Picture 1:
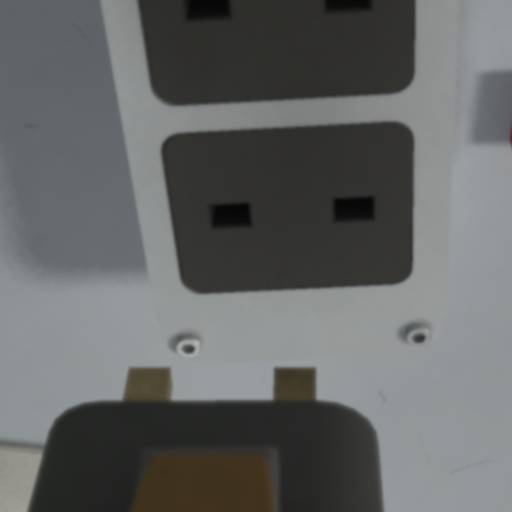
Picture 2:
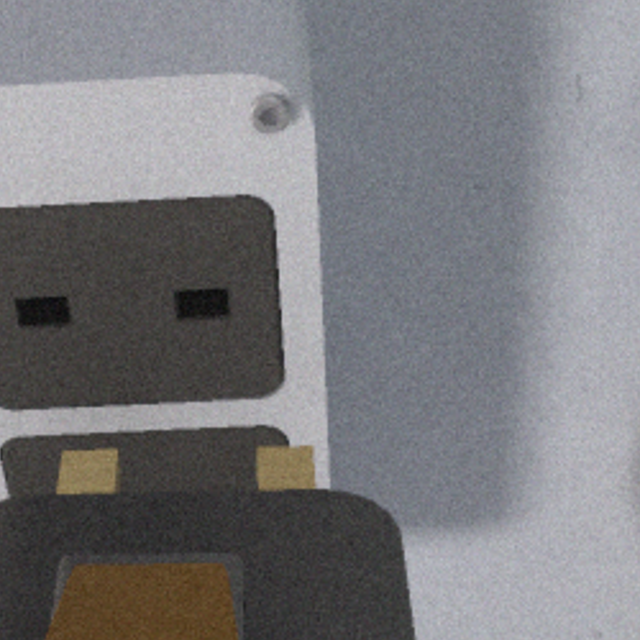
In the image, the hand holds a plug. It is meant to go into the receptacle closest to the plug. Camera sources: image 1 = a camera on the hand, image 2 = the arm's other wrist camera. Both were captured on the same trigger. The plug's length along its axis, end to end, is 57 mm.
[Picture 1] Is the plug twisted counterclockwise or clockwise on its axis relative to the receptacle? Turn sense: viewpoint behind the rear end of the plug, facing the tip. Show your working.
Across its tip, its midline runs from (130,374) to (315,374)
Matched to the receptacle, that would run from (131,378) to (315,371)
So it's rolled about 3° clockwise
Answer: clockwise
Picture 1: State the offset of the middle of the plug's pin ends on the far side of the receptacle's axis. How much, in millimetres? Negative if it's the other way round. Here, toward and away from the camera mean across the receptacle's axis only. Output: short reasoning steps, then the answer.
Picture 1: tip at (223,374), receptacle at (291,212)
Picture 2: tip at (188,458), receptacle at (123,308)
Let g be the gap along the axis, d the offset away from picture 1's camera, and s the offset to the right in picture 1
s ≈ -10.3 mm
In picture 1 it looks 24.7 mm out along the axis: 0.56 g + 0.83 d + 0.04 s = 24.7
In picture 2 it looks 16.0 mm out along the axis: 0.6 g - 0.79 d + 0.09 s = 16.0
Solving: g = 36.0 mm, d = 5.9 mm
Answer: 5.9
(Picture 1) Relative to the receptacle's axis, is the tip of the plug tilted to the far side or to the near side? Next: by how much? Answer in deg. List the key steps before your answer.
If it were straight, the plug would be seen about 43° from end-on
It's seen about 43° from end-on
Its rear end leans 43 - 43 = 0°
Answer: 0°
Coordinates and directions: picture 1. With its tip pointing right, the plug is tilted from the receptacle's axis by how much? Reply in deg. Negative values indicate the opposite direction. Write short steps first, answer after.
Tip at (223,374)
10 mm back along its center line: (218,421)
If it were straight, that would be at (219,421)
The difference has a component of 0.8 px left
At about 6.9 px/mm, that's 0.8 / 6.9 = 0.1 mm
Its rear end leans asin(0.1 / 10) = 1° that way, so its tip points right
Answer: 1
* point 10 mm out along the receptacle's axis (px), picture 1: (291,245)
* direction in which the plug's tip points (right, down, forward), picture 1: [0.01, -0.59, 0.81]
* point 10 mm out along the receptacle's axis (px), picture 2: (117,353)
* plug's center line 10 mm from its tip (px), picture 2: (186,521)
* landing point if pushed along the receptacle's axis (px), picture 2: (199,275)
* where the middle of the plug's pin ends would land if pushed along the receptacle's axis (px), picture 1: (233,238)
